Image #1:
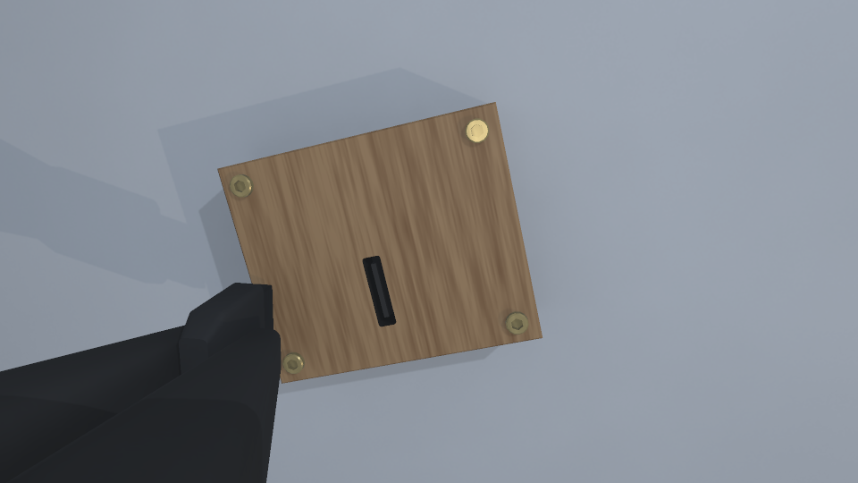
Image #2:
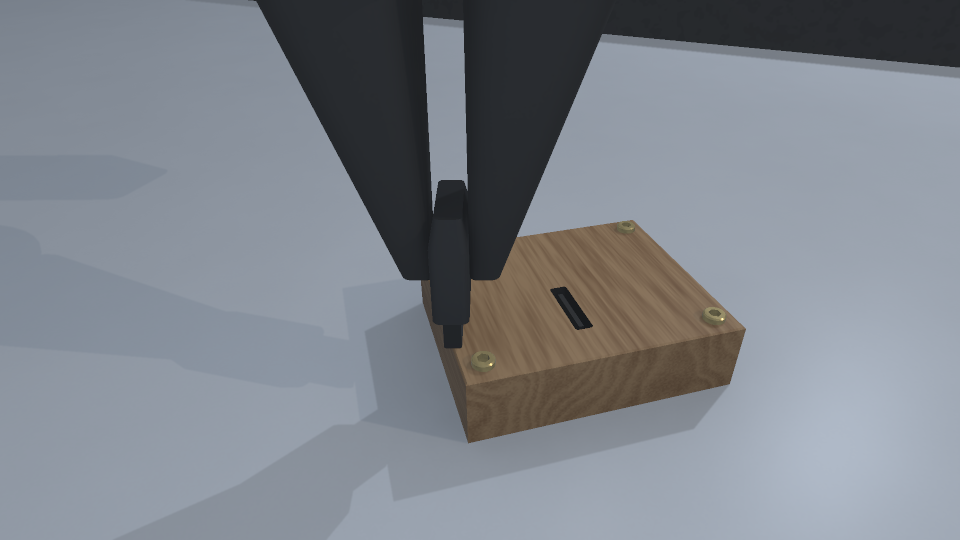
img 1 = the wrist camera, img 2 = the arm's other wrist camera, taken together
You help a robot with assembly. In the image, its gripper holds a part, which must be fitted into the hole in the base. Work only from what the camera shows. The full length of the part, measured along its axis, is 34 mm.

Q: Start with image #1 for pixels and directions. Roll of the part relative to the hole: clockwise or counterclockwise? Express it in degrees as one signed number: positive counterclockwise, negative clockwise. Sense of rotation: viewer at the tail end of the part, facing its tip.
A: -16
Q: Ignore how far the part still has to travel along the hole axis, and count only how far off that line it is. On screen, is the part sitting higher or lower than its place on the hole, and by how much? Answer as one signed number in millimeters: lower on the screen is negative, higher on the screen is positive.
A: -7 mm
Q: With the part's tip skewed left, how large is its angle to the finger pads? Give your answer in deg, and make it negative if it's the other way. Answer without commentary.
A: 0
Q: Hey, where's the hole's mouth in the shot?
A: [379, 291]
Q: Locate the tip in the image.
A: [265, 317]
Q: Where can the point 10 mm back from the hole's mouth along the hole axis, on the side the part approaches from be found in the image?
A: [370, 303]
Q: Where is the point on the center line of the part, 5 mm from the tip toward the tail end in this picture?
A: [257, 324]
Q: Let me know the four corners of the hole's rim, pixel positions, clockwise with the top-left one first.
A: [361, 258], [379, 255], [396, 324], [379, 327]
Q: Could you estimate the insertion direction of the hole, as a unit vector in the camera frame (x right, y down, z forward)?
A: [0.10, -0.21, 0.97]
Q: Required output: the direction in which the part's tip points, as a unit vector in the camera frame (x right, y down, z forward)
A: [0.09, -0.24, 0.97]
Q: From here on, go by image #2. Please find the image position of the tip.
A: [454, 324]
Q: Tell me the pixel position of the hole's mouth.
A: [570, 307]
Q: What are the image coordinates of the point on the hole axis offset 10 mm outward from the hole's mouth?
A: [573, 274]
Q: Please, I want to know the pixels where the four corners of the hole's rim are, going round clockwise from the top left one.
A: [549, 289], [565, 286], [594, 326], [576, 330]
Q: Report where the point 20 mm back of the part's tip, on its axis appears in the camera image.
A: [451, 255]
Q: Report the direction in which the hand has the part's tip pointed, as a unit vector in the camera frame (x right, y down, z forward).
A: [0.00, 0.82, 0.58]
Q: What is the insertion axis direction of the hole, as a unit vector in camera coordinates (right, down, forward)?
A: [0.01, 0.83, 0.55]
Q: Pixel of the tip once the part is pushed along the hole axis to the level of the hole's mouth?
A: [455, 329]
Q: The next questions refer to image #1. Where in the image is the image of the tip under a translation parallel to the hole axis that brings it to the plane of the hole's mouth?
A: [268, 315]
